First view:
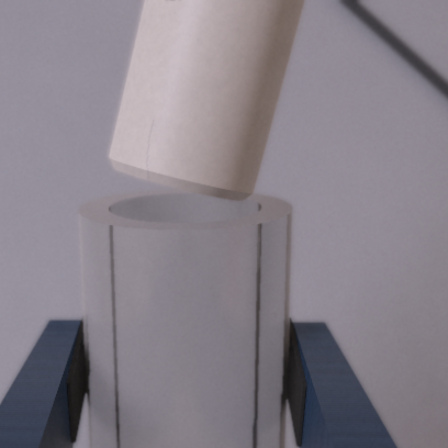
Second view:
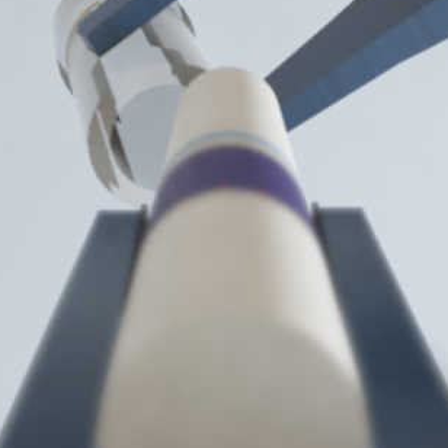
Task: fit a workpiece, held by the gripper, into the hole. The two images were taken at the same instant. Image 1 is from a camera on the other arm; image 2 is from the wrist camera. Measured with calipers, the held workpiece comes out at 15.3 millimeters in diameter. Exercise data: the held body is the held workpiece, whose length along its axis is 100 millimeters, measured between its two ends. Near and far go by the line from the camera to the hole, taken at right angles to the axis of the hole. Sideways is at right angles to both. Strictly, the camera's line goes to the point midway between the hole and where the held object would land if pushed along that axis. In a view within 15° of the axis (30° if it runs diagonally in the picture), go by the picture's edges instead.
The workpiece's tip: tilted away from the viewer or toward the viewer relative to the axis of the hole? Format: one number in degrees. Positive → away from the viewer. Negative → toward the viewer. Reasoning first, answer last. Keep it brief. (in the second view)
If it were straight, the workpiece would be seen about 23° from end-on
It's seen about 10° from end-on
Its rear end leans 23 - 10 = 13° toward the viewer, so its tip points away from the viewer
Final answer: +13
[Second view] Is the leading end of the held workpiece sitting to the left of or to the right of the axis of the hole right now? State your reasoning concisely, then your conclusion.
Tip at (228, 116), hole at (167, 139)
Gap along the axis ≈ 4.3 mm
Pushed straight in, it lands at (222, 106)
Its miss has a component of 63.6 px to the right
Scale that way ≈ 6.46 px/mm
Offset = 63.6 / 6.46 = 9.8 mm
Final answer: Right
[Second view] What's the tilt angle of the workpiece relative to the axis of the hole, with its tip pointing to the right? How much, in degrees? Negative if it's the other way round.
+7
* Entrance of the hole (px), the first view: (184, 206)
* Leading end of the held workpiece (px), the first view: (178, 184)
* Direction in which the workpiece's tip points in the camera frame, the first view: [-0.24, 0.95, 0.19]
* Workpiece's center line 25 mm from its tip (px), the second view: (228, 151)
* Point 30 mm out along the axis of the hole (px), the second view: (205, 221)
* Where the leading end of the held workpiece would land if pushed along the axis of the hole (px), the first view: (179, 224)
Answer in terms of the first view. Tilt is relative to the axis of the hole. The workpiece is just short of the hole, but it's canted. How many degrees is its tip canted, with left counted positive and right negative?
+15°
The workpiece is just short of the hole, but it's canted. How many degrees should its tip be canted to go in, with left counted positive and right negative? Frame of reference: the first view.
-15°
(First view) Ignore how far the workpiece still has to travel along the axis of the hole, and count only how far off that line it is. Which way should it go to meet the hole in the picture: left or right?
Right
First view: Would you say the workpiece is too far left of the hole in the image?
Yes
